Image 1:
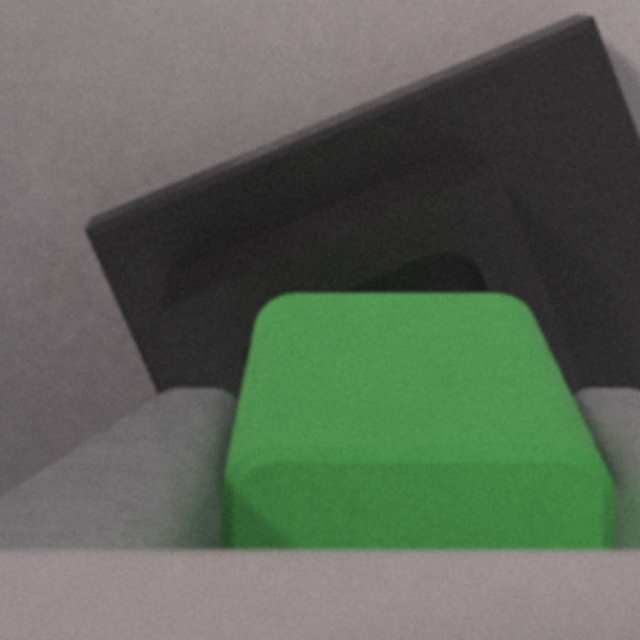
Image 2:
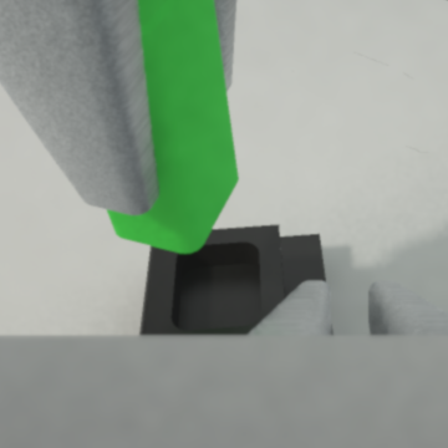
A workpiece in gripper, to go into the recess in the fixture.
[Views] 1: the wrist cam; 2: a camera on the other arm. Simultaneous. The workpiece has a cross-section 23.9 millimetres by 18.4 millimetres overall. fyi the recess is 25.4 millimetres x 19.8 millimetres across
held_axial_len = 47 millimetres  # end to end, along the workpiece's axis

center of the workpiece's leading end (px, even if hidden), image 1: (394, 397)
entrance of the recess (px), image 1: (387, 379)
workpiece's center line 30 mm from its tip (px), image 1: (407, 507)
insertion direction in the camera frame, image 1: [-0.06, -0.17, 0.98]
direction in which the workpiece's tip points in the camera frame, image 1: [0.00, -0.20, 0.98]
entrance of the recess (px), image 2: (217, 283)
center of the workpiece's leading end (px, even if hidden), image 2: (179, 204)
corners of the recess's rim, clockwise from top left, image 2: (177, 246), (258, 240), (262, 324), (169, 332)
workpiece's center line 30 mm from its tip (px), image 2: (147, 78)
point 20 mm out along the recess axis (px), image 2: (204, 221)
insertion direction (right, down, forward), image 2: [0.00, 0.68, 0.73]
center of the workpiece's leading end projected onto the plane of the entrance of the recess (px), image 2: (198, 284)
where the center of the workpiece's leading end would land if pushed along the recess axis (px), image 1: (372, 339)
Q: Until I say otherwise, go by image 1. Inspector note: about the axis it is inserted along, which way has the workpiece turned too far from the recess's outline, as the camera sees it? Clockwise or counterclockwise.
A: clockwise
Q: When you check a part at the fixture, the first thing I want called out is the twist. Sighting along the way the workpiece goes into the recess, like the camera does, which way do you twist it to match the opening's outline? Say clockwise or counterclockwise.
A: counterclockwise
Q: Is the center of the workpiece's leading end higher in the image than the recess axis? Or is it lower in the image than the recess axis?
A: higher
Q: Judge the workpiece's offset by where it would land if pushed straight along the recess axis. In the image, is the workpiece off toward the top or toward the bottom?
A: Top
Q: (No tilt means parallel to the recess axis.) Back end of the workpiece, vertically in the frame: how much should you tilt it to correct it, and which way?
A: 2°, up
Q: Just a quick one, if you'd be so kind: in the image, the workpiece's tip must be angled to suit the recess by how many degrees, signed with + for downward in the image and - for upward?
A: +2°
